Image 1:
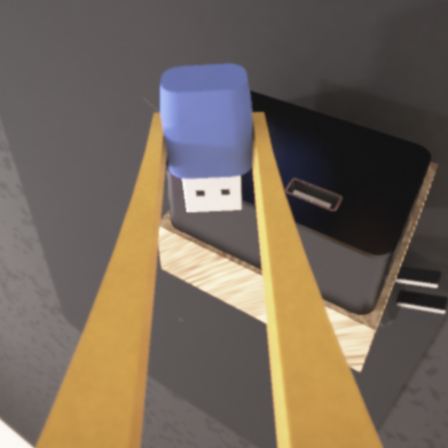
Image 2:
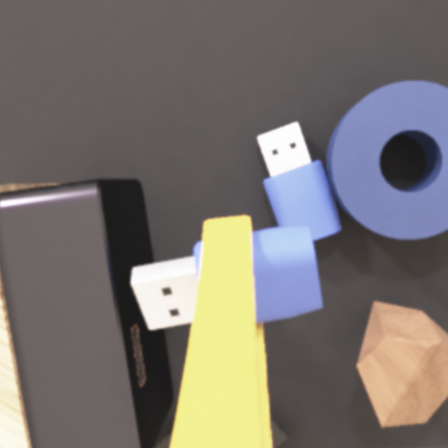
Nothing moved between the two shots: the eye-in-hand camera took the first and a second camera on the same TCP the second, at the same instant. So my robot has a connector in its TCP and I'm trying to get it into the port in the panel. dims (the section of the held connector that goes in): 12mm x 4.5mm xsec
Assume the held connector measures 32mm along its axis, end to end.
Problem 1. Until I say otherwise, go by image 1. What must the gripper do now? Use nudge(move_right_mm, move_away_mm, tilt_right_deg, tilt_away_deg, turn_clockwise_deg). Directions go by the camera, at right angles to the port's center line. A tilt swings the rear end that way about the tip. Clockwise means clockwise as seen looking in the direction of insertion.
nudge(22.6, 12.8, 3, -2, 32)
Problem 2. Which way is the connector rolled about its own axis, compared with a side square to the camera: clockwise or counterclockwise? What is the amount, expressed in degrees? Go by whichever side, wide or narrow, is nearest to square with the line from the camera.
3° clockwise
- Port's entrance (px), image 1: [313, 194]
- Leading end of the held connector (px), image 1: [214, 204]
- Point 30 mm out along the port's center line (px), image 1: [329, 93]
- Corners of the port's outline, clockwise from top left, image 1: [294, 179], [341, 197], [333, 210], [286, 191]
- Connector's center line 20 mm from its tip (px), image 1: [208, 132]
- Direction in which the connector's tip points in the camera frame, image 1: [0.06, 0.80, 0.60]
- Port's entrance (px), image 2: [138, 355]
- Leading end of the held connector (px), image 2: [140, 299]
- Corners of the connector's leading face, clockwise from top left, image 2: [132, 267], [150, 314], [149, 330], [130, 283]
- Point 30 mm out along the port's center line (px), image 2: [274, 339]
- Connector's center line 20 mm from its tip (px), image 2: [247, 279]
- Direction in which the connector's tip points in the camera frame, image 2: [-0.98, 0.18, 0.08]
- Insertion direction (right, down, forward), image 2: [-0.99, 0.12, 0.08]
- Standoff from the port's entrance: 7.3 mm
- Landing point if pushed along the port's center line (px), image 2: [102, 304]
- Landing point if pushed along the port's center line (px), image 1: [214, 226]
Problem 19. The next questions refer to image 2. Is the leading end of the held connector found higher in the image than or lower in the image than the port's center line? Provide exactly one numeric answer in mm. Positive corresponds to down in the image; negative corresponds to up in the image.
-11.0
